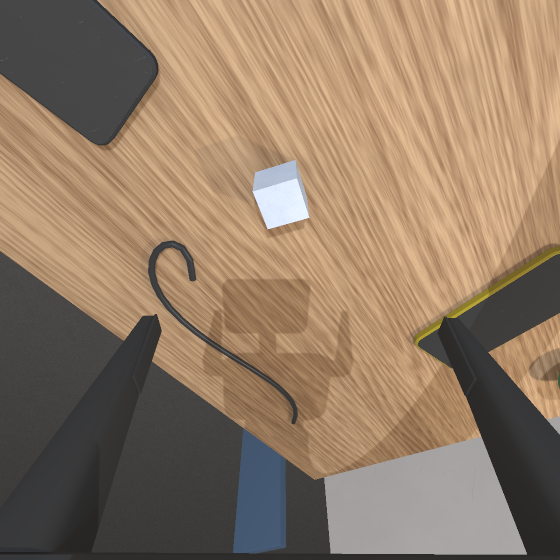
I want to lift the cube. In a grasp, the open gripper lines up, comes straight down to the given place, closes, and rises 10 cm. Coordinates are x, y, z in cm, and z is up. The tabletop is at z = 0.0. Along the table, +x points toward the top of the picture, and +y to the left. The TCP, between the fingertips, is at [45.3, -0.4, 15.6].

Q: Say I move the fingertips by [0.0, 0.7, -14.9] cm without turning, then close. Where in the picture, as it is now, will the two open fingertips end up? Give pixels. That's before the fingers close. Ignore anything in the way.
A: [206, 161] and [356, 162]

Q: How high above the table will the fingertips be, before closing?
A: 0.7 cm

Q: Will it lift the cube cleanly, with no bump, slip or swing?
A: No
